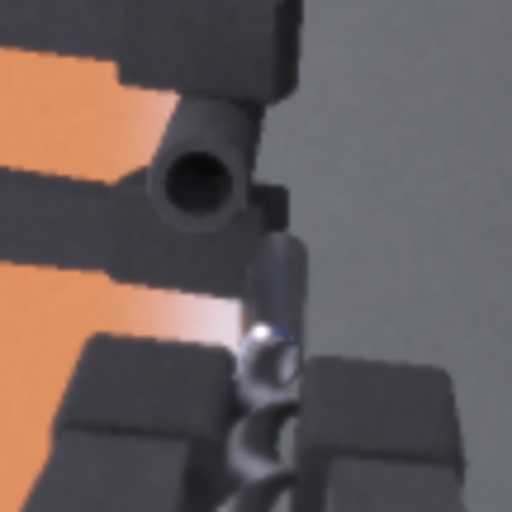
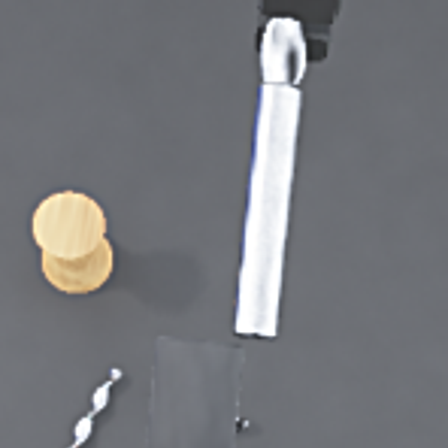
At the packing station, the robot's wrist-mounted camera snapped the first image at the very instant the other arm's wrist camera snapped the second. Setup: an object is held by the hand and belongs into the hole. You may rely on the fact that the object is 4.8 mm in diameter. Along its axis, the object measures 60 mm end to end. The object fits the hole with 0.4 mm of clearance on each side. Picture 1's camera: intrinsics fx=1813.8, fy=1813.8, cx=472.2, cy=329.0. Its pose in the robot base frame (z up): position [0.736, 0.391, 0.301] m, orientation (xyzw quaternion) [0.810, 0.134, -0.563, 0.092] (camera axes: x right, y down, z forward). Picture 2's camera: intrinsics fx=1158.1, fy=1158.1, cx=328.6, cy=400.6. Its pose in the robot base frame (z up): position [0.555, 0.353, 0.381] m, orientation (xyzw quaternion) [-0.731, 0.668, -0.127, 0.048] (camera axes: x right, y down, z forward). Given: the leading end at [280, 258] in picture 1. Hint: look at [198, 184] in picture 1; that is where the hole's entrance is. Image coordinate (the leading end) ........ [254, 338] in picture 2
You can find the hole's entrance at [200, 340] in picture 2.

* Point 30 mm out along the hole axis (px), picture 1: [167, 286]
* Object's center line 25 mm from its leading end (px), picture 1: [270, 352]
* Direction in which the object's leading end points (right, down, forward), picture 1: [-0.07, -0.31, 0.95]
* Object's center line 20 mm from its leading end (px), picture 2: [273, 151]
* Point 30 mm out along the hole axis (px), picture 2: [231, 39]
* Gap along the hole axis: 1.0 mm
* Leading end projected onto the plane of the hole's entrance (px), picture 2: [253, 347]
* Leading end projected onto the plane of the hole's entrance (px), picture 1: [280, 254]
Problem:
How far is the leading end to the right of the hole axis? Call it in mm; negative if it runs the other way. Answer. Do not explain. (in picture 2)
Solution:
5.4
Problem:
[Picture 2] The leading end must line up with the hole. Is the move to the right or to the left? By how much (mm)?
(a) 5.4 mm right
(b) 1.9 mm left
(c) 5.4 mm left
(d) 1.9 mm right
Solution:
c
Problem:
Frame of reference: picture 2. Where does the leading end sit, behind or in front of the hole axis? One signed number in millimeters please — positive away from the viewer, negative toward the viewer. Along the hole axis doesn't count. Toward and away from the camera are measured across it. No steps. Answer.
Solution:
7.4
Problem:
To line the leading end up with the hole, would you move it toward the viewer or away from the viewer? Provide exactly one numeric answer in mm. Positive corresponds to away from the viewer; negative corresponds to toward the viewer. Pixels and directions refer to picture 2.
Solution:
-7.4
